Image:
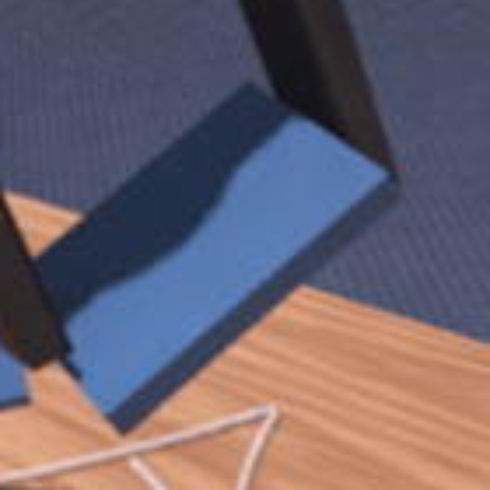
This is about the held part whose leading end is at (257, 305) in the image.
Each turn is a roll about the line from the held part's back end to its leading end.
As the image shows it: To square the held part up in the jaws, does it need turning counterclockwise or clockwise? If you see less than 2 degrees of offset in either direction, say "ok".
Clockwise
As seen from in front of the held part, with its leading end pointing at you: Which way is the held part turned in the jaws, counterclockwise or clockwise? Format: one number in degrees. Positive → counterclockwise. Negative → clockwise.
16.2
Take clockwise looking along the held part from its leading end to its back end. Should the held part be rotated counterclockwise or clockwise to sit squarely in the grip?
Clockwise
